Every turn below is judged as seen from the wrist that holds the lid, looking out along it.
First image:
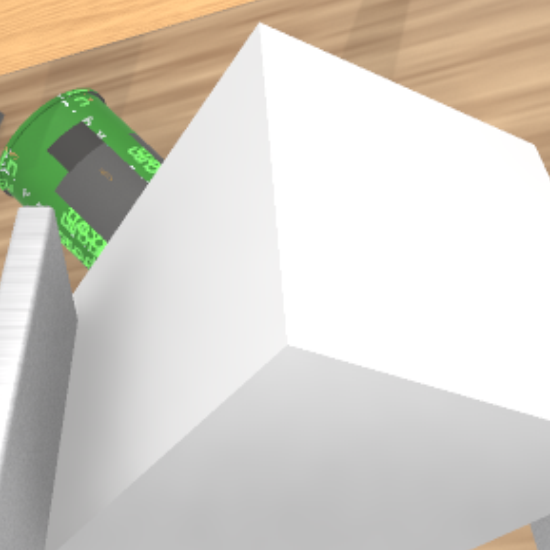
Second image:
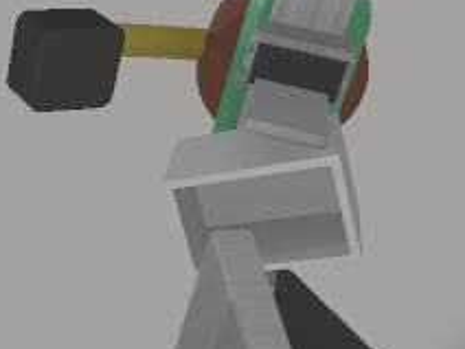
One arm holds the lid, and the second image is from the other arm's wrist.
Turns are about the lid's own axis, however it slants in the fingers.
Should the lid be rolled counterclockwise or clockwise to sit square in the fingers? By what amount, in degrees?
counterclockwise, 28°
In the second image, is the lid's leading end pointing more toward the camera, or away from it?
toward
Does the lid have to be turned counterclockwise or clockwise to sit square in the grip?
counterclockwise
